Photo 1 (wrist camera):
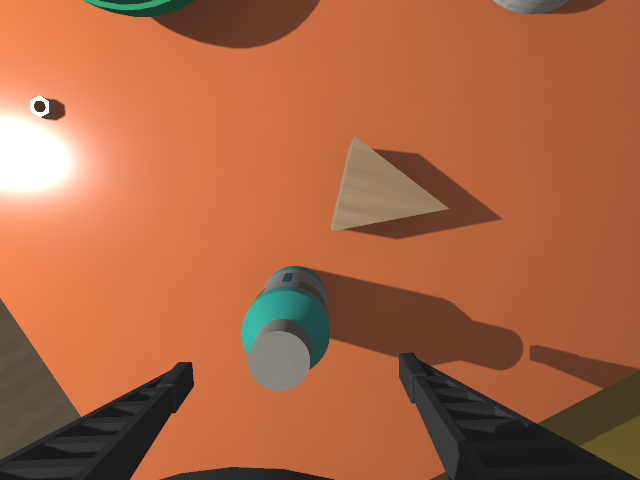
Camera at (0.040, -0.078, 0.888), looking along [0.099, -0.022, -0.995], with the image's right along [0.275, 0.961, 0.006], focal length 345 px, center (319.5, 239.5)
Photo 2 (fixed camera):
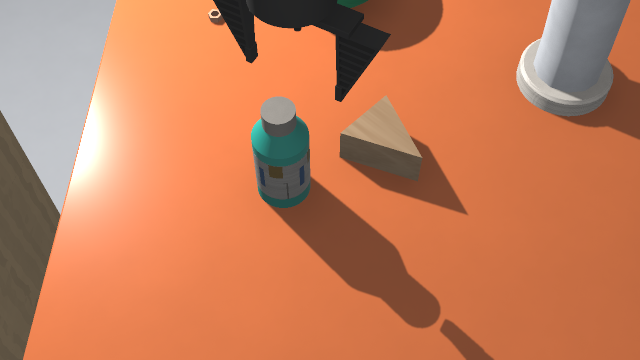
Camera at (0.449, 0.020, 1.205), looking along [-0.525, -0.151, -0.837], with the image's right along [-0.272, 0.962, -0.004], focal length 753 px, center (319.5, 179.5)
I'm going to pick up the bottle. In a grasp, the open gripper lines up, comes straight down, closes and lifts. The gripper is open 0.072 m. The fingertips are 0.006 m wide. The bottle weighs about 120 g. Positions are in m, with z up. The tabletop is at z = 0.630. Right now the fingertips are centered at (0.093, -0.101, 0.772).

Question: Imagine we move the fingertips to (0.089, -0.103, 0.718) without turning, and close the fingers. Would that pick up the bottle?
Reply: No.
